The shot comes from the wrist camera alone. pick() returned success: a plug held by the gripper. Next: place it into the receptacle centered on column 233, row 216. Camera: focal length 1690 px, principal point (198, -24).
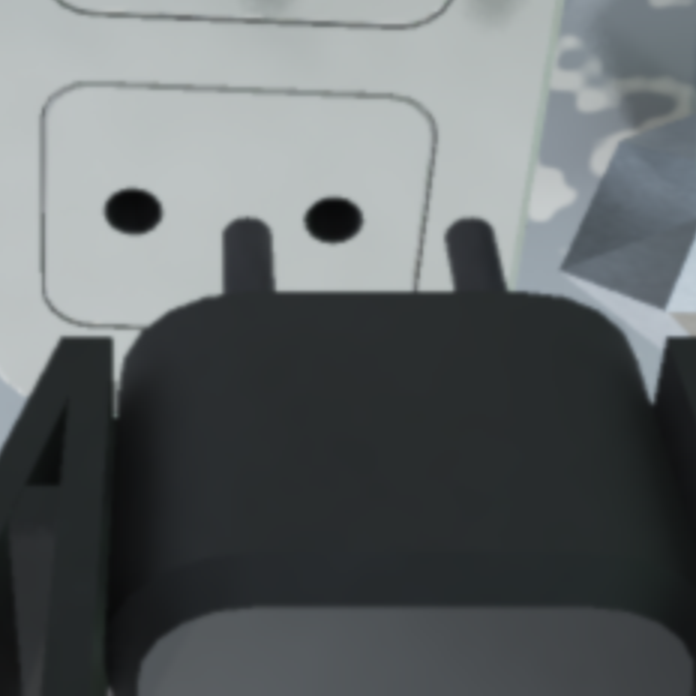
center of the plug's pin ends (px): (357, 232)
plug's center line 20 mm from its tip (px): (379, 405)
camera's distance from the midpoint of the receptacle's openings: 16.2 cm
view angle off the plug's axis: 40.4°
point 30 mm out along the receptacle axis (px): (232, 450)
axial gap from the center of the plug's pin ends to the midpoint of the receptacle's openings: 13 mm
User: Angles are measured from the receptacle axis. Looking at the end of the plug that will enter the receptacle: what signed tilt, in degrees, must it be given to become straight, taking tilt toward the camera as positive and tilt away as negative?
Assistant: -1.7°
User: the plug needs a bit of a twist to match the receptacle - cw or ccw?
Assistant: cw
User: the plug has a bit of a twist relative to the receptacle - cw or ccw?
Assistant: ccw
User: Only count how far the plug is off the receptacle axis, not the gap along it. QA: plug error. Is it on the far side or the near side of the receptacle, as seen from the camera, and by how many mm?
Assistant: Near side, 8 mm
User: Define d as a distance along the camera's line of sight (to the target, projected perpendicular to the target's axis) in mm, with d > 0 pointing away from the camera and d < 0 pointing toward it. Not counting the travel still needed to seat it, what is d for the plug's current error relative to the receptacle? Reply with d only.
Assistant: -8
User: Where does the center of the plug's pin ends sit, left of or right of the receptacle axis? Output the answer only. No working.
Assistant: right
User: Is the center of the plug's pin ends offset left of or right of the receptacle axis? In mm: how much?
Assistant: 11 mm right
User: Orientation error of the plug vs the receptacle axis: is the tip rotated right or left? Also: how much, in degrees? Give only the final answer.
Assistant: 1.1° left
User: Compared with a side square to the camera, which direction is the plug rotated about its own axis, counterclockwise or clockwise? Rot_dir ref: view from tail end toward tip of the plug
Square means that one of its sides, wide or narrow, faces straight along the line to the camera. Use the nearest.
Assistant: clockwise
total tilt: 2.0°
